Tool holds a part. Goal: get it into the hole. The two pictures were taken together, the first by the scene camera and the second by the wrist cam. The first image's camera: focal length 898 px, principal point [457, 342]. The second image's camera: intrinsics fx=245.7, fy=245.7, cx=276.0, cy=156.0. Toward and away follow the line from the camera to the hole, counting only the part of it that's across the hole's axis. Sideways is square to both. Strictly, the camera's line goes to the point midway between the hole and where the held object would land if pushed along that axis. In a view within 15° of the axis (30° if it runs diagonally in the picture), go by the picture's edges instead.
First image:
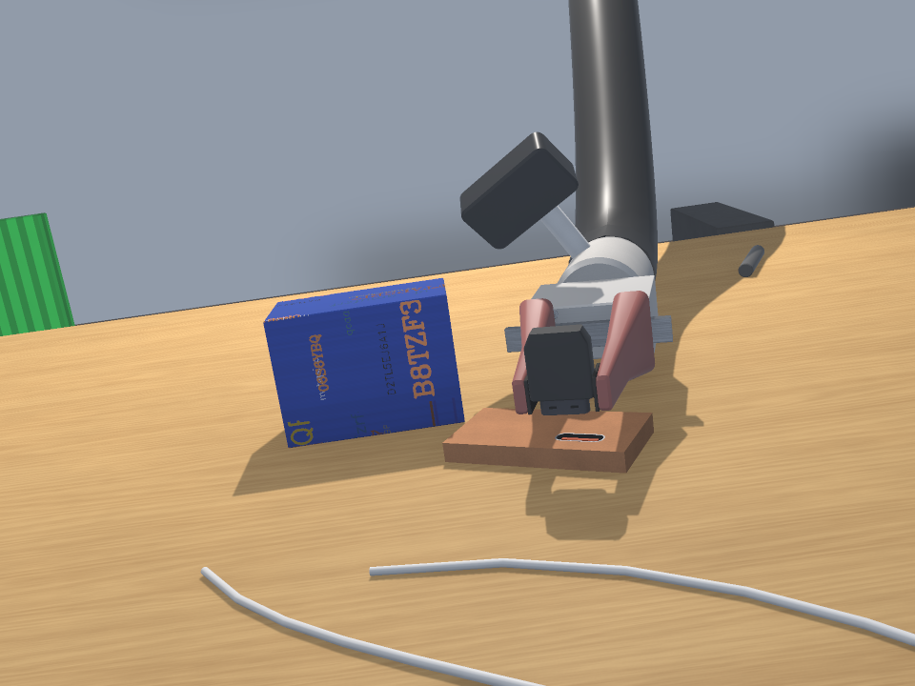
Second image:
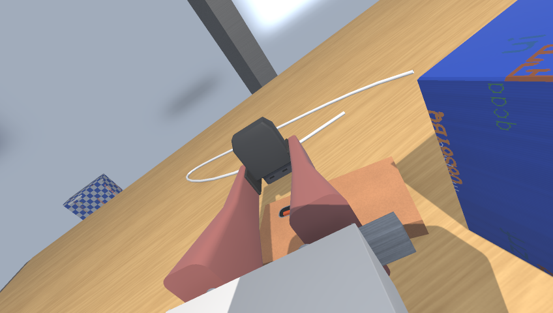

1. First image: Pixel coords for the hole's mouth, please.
[579, 437]
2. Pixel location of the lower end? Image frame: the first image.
[565, 411]
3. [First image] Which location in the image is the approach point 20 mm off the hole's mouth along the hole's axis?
[575, 396]
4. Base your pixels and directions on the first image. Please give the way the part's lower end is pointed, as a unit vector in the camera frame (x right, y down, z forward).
[0.15, 0.95, 0.27]
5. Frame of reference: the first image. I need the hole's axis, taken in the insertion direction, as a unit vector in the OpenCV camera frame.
[0.14, 0.96, 0.25]
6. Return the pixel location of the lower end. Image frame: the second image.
[281, 174]
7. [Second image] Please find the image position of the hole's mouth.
[294, 208]
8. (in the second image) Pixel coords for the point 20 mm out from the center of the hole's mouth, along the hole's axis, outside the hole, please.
[277, 187]
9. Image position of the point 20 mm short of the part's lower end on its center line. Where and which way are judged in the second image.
[264, 151]
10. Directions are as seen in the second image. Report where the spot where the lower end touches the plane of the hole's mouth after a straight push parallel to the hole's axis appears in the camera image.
[295, 193]
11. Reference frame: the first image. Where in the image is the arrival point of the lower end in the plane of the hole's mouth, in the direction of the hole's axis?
[570, 449]
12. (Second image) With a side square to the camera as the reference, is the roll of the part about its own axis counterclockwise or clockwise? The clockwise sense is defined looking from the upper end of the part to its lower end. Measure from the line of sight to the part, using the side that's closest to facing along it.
Clockwise
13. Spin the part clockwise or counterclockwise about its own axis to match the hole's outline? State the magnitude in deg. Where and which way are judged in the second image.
Clockwise, 11°
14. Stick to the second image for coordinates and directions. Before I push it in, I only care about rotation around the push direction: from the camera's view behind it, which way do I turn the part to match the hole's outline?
Clockwise
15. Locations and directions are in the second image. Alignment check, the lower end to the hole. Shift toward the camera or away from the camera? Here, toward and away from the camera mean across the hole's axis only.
Toward
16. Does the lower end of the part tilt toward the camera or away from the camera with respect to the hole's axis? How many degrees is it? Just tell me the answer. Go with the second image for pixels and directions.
Toward, 1°
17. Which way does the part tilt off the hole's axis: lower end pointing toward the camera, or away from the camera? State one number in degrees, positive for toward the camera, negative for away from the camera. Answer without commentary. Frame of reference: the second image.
+1
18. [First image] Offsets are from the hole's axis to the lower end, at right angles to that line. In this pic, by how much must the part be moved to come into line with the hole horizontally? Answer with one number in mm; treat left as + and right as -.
-4.9 mm
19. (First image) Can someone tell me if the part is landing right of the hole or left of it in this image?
It's landing left of it.
